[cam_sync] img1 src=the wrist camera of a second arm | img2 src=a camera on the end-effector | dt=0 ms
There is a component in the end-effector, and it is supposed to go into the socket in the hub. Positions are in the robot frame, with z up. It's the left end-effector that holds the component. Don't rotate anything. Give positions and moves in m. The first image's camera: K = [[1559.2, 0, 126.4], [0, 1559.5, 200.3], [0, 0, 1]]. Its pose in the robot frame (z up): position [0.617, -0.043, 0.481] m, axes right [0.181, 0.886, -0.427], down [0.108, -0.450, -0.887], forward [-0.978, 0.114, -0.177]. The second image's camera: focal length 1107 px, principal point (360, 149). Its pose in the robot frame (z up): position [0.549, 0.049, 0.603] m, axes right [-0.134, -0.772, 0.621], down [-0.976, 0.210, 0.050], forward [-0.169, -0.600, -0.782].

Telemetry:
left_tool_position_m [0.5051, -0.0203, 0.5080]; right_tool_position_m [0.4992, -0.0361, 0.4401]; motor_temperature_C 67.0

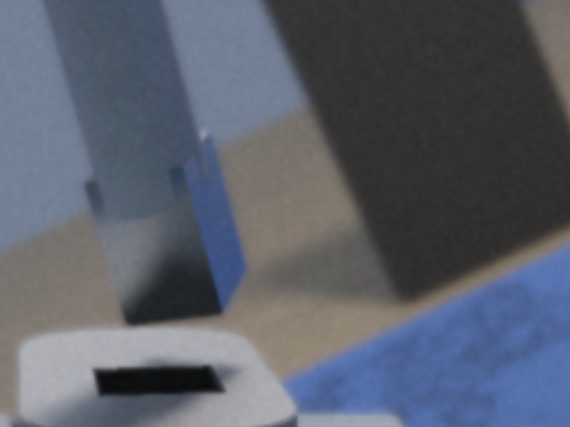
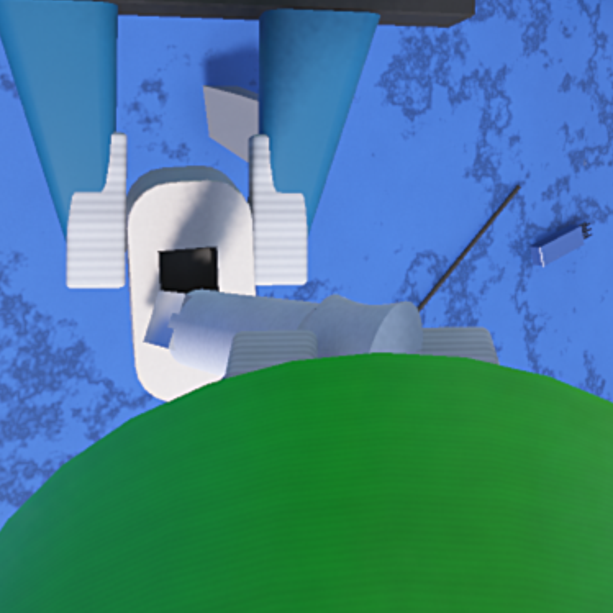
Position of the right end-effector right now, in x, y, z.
[0.4992, -0.0361, 0.4401]
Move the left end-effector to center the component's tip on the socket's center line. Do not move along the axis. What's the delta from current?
[0.0055, -0.0034, 0.0016]
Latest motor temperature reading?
67.0 C
